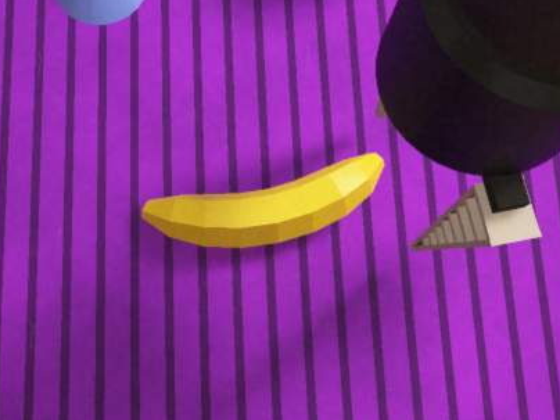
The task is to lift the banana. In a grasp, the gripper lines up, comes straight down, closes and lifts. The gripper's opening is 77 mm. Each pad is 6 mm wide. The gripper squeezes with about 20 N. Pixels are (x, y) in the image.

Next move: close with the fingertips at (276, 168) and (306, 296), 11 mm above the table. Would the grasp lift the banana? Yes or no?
Yes
